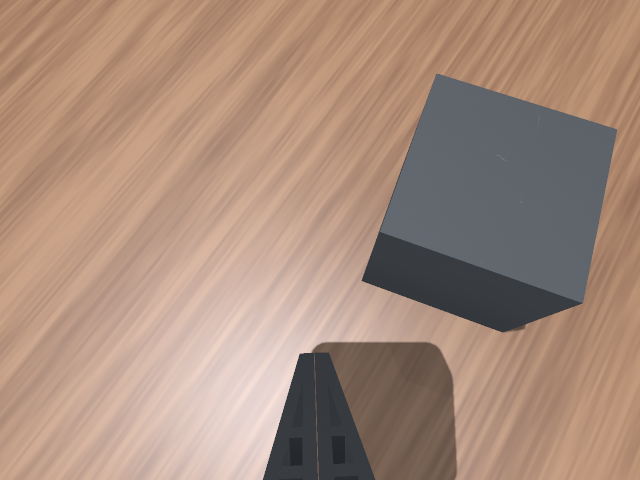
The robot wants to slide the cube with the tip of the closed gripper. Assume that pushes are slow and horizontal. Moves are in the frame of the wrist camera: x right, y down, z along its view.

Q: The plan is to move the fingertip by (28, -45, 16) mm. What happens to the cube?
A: It slides, and turns clockwise by about 20° (seen from above).
